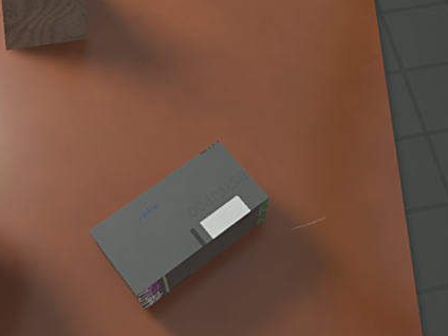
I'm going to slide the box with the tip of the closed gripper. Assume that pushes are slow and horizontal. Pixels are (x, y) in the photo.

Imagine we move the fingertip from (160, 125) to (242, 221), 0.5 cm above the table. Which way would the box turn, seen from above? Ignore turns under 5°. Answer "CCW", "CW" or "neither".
CW
